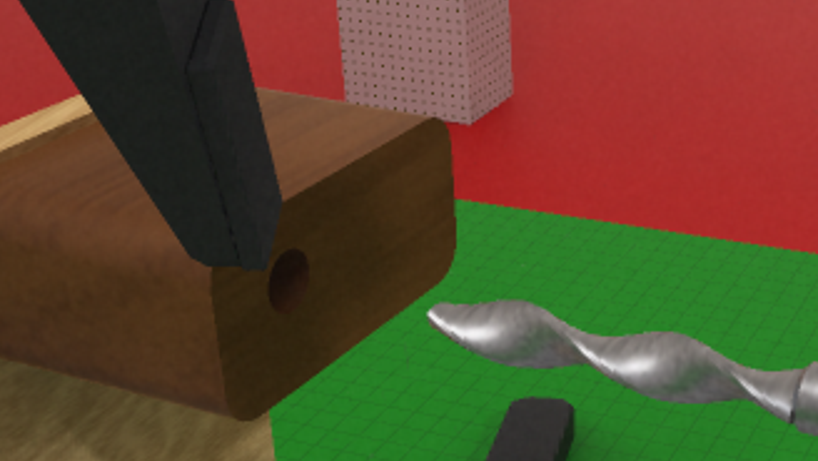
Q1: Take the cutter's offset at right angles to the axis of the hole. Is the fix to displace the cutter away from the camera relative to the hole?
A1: Yes

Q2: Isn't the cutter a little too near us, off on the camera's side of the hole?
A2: Yes

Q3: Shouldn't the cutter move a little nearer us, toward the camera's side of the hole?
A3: No
